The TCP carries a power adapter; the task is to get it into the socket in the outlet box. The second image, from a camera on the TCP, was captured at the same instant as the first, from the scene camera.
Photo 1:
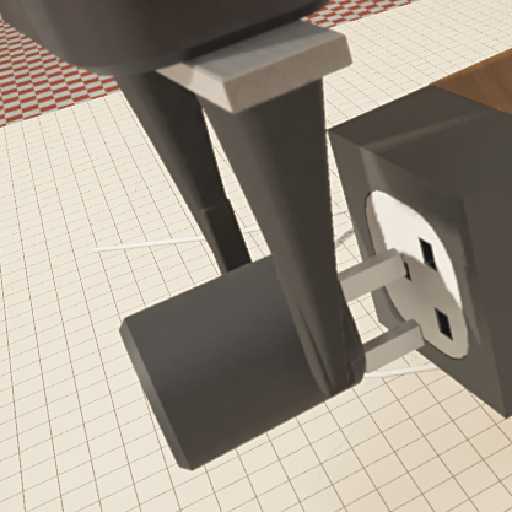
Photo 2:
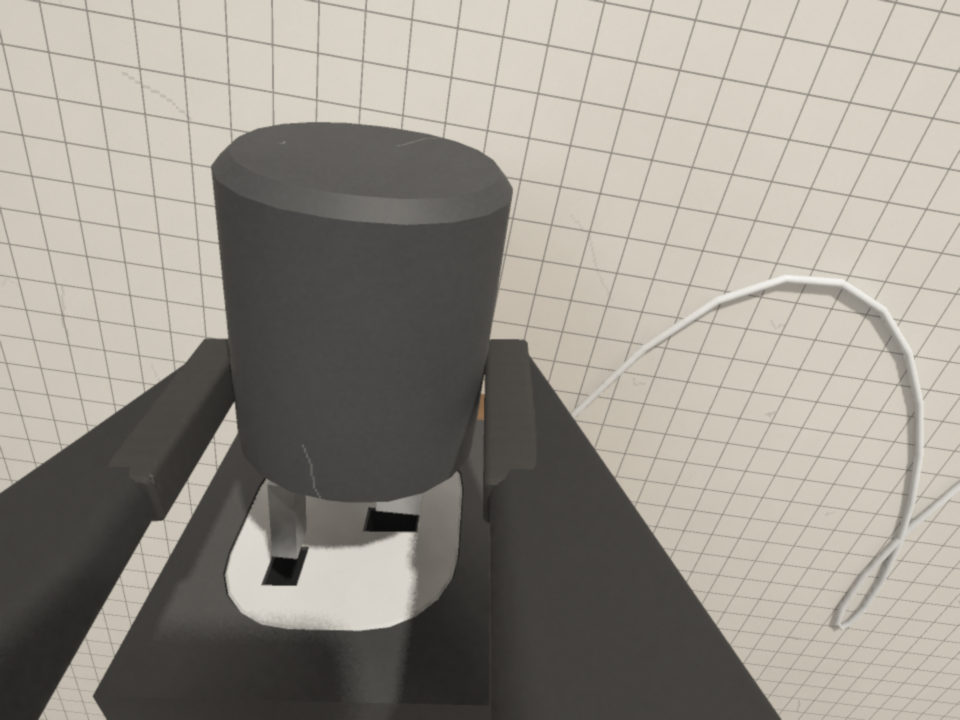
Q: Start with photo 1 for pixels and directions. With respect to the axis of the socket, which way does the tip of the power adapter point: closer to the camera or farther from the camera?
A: closer
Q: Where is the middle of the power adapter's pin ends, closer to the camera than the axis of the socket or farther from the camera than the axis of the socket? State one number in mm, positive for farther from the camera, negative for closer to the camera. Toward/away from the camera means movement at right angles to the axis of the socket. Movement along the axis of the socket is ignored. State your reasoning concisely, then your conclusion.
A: Photo 1: tip at (394, 280), socket at (414, 276)
Photo 2: tip at (358, 502), socket at (352, 518)
Let g be the gap along the axis, d the offset away from photo 1's camera, and s the offset downward in photo 1
s ≈ -1.6 mm
In photo 1 it looks 5.0 mm out along the axis: 0.93 g + 0.38 d = 5.0
In photo 2 it looks 1.5 mm across the axis (right is positive): 0.95 d - 0.32 s = 1.5
Solving: g = 5.0 mm, d = 1.0 mm
So: 1.0
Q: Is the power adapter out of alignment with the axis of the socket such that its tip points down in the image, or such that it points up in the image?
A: down
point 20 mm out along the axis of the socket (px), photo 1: (349, 313)
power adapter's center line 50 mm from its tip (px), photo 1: (204, 371)
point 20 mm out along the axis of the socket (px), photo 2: (339, 436)
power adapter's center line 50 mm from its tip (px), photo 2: (367, 247)
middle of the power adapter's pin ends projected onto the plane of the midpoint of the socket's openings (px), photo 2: (361, 521)
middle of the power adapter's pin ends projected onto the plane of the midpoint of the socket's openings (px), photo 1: (410, 271)
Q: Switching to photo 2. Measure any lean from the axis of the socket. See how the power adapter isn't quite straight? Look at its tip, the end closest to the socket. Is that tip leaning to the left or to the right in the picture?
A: Left
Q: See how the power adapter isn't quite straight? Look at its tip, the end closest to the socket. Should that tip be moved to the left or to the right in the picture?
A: Right
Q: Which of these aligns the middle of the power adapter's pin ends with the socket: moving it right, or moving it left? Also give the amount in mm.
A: left, 1.5 mm
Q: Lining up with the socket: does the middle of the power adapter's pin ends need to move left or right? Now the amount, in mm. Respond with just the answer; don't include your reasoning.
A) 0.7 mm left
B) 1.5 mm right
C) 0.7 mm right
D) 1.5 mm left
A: D
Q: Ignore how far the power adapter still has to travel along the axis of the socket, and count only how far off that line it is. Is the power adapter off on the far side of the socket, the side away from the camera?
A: No
